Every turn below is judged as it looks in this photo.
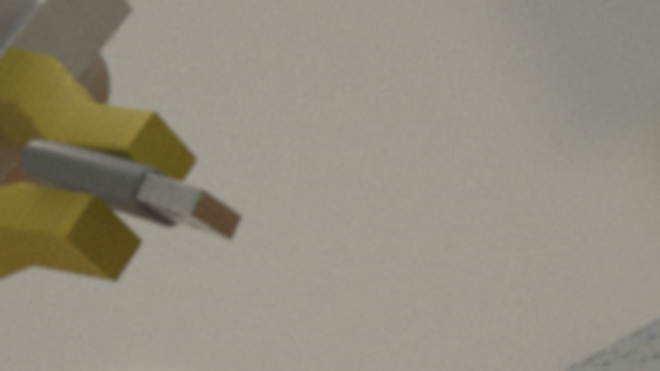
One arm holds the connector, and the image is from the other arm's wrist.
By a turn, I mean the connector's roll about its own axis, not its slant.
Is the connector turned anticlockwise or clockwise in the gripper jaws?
anticlockwise
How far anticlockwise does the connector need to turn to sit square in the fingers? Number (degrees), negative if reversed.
-14
